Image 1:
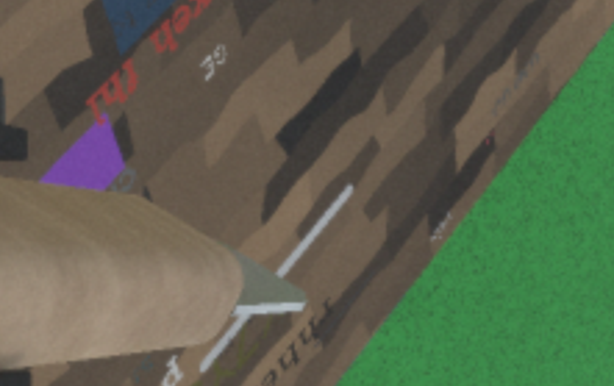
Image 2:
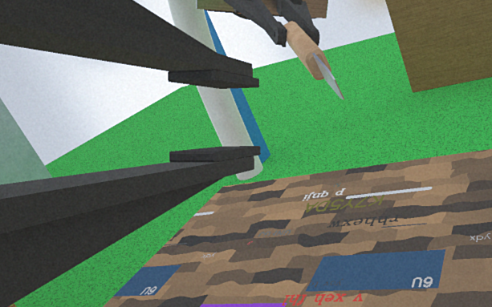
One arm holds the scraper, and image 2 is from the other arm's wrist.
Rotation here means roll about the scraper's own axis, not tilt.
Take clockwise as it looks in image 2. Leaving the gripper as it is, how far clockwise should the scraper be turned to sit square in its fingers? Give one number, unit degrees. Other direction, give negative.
31
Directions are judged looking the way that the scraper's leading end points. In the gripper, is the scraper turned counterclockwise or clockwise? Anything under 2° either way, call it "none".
Clockwise
